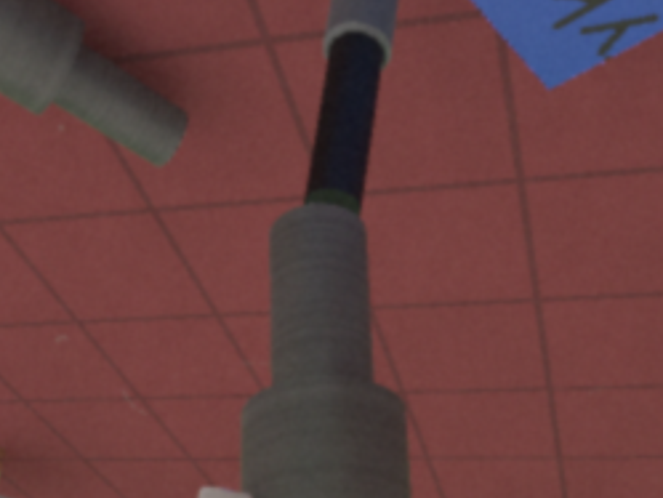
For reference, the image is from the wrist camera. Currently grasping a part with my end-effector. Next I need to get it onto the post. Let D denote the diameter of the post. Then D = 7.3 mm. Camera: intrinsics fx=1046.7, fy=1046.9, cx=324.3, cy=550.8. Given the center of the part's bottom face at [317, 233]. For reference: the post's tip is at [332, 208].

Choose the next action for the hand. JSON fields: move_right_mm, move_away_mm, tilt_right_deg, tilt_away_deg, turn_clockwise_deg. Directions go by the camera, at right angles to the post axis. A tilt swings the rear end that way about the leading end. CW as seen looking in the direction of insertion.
{"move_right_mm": 1.2, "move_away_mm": 4.4, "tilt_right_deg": -9, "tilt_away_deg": -1, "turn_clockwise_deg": 0}

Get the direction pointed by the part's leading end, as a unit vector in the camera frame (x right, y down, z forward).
[-0.03, -0.95, 0.33]

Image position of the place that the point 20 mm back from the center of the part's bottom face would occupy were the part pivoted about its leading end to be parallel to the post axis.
[294, 380]

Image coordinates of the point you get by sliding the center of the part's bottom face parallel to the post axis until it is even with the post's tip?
[325, 183]

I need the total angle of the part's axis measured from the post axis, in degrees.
9.3
